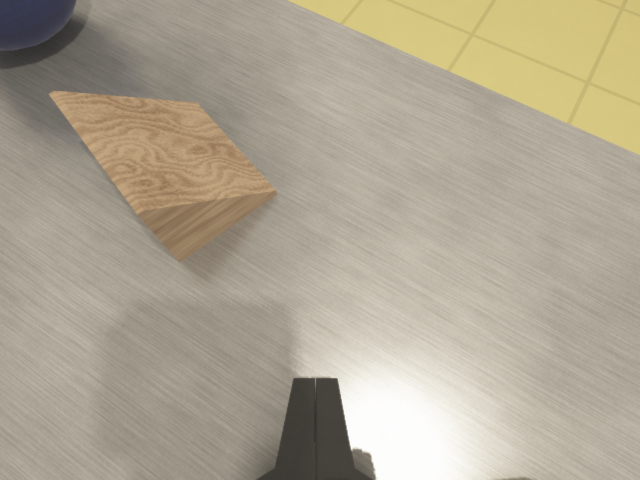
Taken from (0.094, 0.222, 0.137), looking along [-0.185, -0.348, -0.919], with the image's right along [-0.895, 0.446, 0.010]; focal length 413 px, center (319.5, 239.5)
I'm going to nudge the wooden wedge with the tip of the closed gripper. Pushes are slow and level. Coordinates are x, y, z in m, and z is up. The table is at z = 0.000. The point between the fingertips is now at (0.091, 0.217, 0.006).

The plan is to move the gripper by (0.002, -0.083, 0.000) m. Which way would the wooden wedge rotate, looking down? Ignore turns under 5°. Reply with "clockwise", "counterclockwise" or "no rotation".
counterclockwise
